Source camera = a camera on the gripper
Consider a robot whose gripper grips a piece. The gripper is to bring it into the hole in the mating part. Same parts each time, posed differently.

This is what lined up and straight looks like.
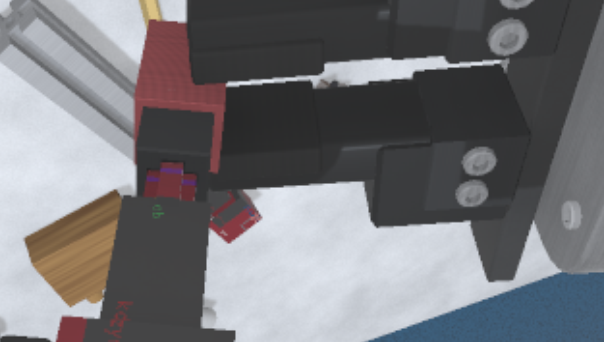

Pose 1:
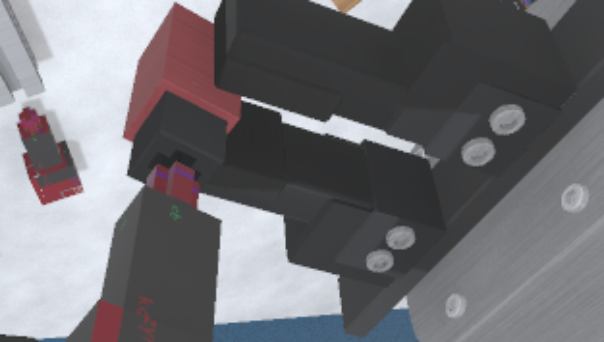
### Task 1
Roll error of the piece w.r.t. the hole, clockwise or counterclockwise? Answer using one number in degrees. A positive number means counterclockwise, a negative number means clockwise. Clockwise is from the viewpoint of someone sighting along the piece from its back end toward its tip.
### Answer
0
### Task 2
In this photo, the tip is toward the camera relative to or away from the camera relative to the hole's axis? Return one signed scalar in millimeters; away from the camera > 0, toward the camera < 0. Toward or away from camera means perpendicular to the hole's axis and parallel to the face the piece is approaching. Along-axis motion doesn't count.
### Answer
0

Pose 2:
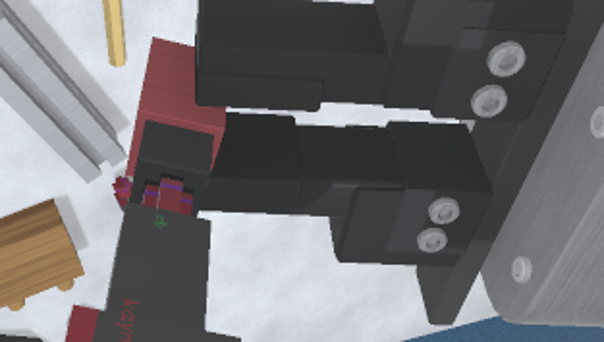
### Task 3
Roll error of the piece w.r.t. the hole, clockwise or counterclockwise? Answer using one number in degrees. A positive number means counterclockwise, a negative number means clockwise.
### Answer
-1
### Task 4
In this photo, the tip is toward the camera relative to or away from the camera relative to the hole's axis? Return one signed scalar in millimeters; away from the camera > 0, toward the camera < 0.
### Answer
0

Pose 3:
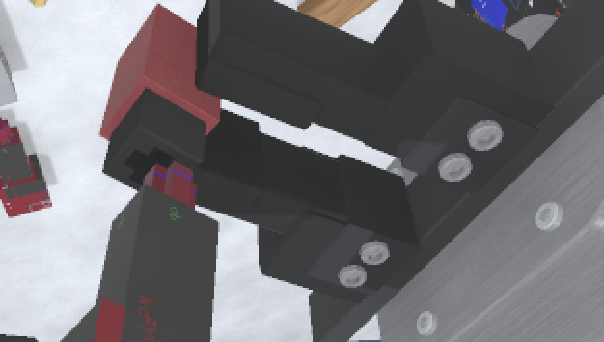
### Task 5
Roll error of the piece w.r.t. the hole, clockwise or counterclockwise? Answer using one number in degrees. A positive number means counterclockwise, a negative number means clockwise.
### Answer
0
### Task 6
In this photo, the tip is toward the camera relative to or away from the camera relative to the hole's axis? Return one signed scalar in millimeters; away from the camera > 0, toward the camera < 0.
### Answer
+1

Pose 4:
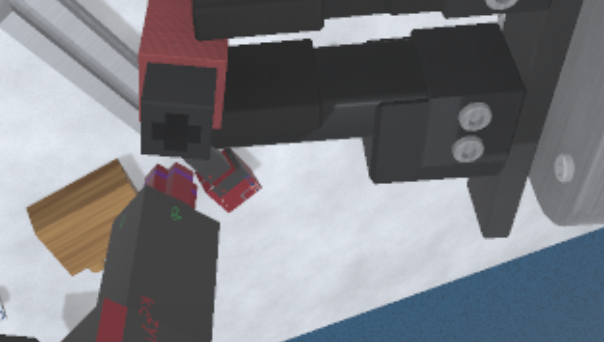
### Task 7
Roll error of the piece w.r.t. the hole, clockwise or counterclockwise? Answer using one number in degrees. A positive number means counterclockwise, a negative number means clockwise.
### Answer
-31
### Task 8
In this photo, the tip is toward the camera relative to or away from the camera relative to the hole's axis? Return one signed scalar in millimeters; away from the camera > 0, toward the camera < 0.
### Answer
+2

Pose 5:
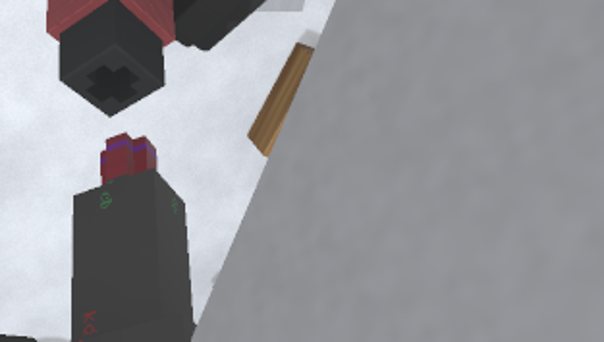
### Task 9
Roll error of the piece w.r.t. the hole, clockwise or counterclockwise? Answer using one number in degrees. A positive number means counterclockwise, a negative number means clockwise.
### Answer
-12
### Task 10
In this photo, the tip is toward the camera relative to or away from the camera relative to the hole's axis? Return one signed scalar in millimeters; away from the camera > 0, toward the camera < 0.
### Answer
+3

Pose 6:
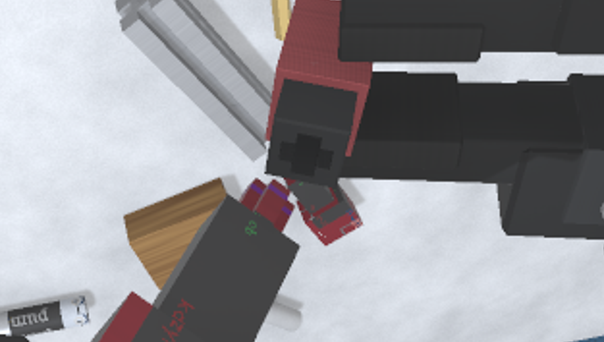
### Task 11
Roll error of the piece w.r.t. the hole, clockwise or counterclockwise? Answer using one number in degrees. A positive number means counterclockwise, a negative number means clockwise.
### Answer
-24
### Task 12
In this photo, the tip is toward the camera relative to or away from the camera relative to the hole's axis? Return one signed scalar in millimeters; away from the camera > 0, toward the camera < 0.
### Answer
+6

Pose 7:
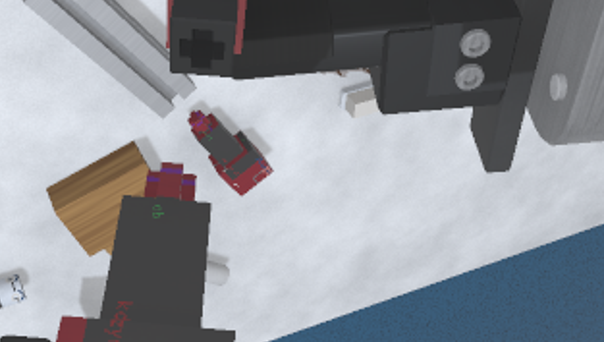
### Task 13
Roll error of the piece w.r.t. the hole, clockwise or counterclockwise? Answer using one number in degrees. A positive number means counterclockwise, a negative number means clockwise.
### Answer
-1
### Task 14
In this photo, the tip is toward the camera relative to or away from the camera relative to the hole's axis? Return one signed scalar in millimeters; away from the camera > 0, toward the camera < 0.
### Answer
+4
